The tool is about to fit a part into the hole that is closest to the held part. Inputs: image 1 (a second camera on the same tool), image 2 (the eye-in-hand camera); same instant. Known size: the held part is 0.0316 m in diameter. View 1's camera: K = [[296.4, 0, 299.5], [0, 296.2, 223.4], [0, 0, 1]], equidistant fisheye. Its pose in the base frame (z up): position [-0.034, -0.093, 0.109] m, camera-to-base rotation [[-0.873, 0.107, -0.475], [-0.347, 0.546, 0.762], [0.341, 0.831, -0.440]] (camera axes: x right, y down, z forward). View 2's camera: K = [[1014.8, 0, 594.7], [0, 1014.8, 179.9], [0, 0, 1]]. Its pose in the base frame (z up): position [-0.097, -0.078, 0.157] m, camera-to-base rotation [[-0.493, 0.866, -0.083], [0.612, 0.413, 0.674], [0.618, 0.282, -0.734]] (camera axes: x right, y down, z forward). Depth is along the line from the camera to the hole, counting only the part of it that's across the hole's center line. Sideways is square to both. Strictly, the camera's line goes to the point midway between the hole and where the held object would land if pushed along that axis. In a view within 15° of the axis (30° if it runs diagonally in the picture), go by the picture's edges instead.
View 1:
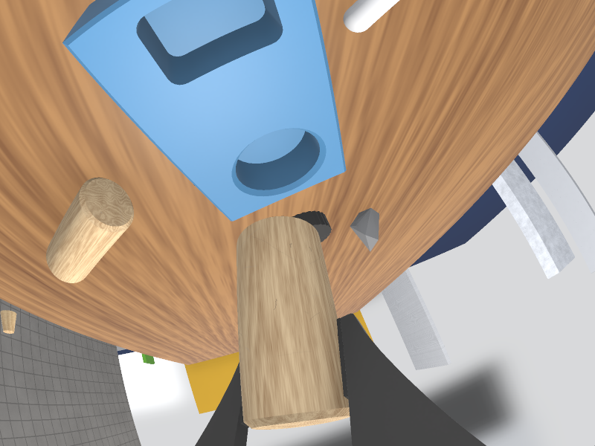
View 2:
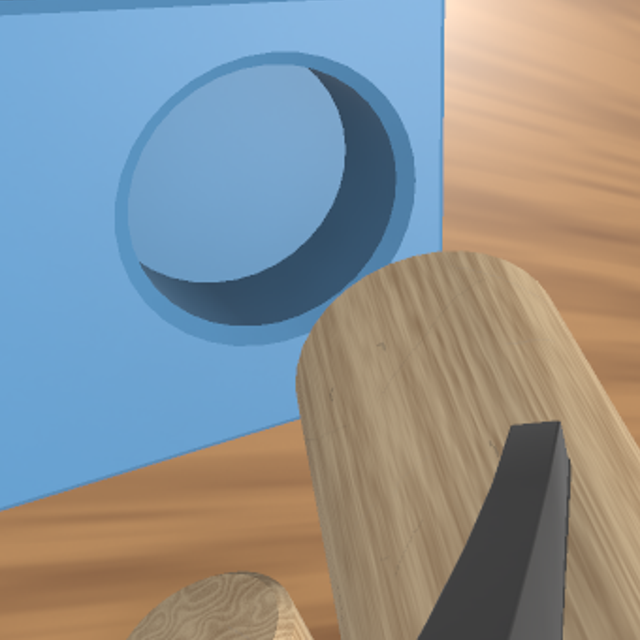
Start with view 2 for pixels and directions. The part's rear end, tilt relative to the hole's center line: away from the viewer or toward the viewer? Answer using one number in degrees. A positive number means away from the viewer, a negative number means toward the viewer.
-5.5
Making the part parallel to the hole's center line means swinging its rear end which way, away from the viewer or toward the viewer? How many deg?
away, 5.5 degrees
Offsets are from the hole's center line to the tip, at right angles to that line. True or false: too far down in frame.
True
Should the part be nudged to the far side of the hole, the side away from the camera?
No
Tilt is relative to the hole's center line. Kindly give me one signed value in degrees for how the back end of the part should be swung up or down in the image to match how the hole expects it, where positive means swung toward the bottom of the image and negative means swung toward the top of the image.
-17.7°
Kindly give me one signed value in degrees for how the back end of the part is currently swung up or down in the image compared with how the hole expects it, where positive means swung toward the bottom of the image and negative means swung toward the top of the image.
+17.7°
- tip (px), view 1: [278, 241]
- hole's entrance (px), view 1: [280, 165]
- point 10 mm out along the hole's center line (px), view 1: [288, 184]
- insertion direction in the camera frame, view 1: [-0.34, -0.83, 0.44]
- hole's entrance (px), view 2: [278, 203]
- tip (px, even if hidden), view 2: [430, 357]
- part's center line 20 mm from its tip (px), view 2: [473, 471]
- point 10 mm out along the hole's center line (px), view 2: [310, 227]
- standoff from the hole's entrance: 27 mm
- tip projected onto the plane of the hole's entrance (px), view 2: [333, 277]
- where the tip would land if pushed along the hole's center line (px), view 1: [258, 187]
